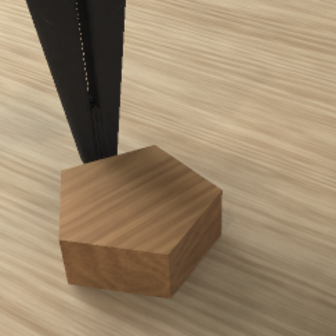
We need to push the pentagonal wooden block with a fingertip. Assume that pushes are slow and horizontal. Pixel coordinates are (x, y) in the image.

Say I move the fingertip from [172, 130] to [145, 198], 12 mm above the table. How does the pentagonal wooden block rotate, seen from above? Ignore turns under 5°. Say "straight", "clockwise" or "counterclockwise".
straight
